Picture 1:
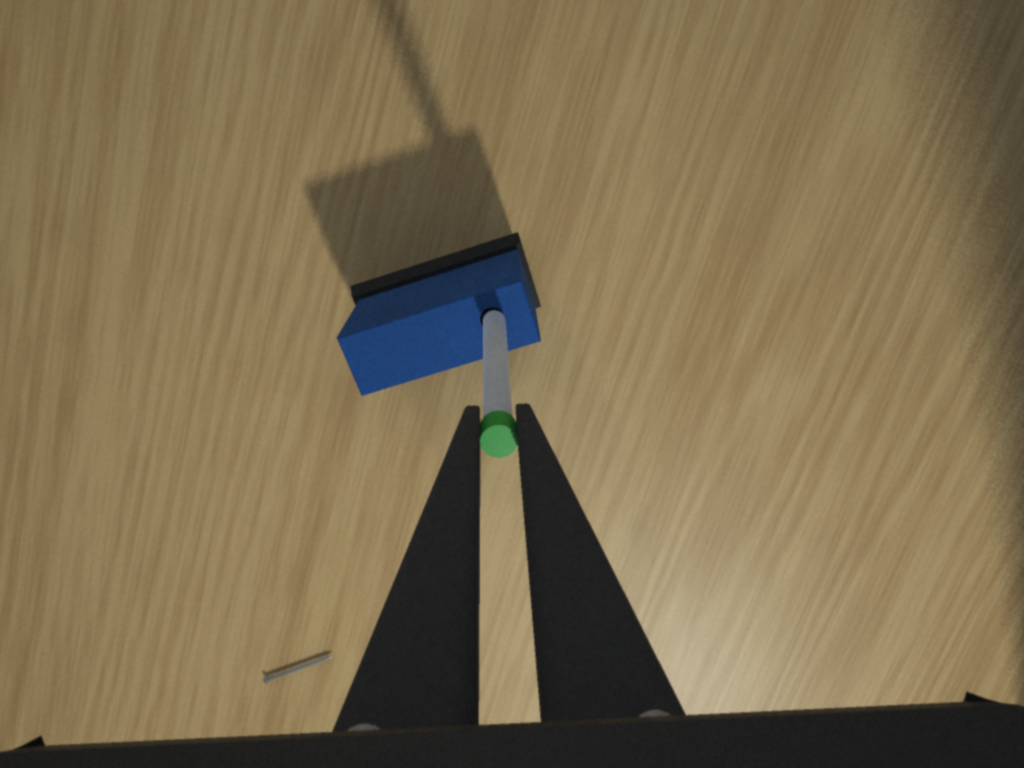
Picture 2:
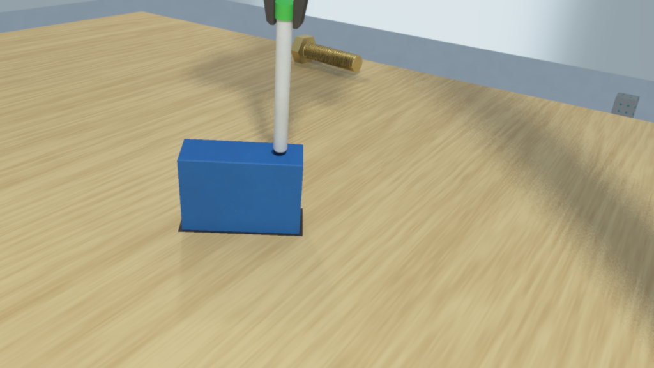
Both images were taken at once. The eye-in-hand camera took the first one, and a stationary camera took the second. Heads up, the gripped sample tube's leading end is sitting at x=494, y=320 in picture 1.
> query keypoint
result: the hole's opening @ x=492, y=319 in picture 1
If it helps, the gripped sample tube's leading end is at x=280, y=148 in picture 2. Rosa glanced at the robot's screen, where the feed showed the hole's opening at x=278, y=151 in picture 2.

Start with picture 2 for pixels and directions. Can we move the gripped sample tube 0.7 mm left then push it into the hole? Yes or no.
No. Swing the gripped sample tube's back end 3° away from the camera, pivoting on its tip. Then make that move, and push it straight in.
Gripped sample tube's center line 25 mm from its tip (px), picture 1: x=495, y=346
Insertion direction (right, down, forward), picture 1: [-0.02, -0.38, 0.92]
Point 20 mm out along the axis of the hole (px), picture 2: x=279, y=122
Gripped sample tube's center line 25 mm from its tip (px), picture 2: x=281, y=112
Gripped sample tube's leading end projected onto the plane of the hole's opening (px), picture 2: x=280, y=151
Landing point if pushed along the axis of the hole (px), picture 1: x=494, y=318
